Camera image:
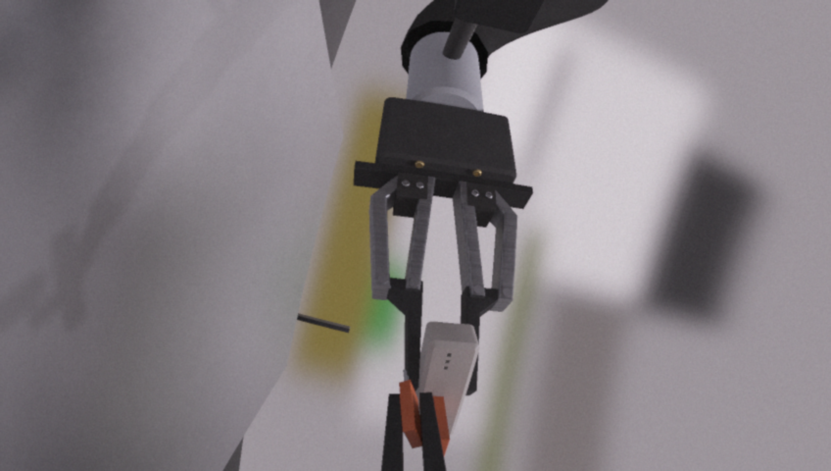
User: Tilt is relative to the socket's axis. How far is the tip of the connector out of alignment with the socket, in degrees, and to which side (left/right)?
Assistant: 2 degrees, left
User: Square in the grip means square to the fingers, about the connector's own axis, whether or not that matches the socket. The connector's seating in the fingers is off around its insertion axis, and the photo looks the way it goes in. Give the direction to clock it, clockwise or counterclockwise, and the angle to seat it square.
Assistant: clockwise, 15°
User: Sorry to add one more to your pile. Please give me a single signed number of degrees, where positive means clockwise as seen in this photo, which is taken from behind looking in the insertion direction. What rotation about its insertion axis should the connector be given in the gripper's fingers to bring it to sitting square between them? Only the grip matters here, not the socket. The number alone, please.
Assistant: 15
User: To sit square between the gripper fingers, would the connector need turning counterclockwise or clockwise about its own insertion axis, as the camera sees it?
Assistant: Clockwise
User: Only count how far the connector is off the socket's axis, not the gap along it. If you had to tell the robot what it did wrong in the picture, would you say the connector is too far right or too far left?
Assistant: I'd say it's too far left.
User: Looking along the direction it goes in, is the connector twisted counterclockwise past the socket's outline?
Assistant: Yes.
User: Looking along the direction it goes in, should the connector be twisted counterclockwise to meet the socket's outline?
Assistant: No.
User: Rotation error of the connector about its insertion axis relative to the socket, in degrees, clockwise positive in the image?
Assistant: -25
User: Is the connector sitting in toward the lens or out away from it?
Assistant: out
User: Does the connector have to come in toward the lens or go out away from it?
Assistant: in
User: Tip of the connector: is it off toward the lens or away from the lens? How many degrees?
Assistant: Toward the lens, 3°
